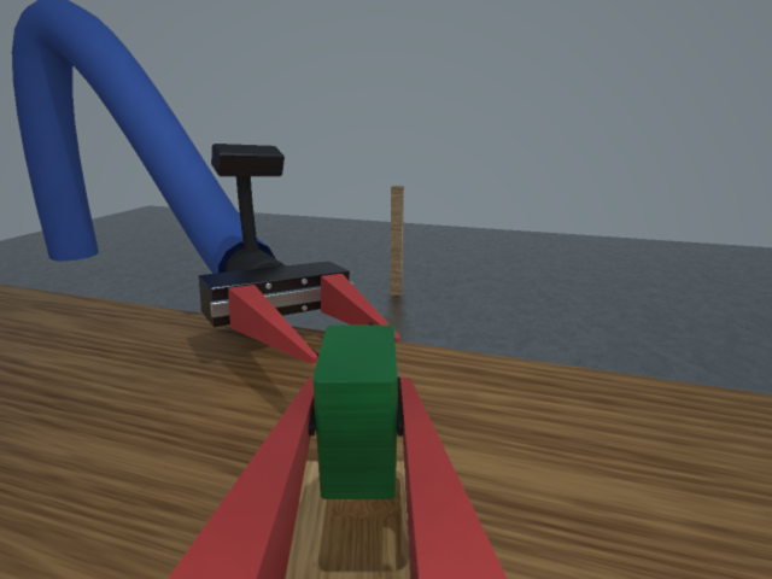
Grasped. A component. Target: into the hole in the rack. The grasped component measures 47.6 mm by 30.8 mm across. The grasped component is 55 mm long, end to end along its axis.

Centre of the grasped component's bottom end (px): x=360, y=458
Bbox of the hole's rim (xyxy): [316, 471, 404, 567]
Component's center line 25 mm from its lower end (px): x=359, y=411
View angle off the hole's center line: 43.0 degrees
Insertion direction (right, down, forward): [0.00, 0.93, 0.36]
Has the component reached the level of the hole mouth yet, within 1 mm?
No
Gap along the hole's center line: 23.2 mm
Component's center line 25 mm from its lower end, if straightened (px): x=359, y=411
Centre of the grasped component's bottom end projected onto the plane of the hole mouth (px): x=361, y=498
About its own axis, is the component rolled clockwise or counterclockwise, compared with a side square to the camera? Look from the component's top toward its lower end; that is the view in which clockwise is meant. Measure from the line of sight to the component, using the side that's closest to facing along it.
Clockwise
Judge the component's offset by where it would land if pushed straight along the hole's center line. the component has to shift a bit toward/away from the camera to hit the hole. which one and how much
toward, 9.1 mm
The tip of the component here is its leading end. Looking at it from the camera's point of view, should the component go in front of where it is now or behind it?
front
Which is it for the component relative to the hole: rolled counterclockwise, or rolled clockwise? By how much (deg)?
0.0 degrees
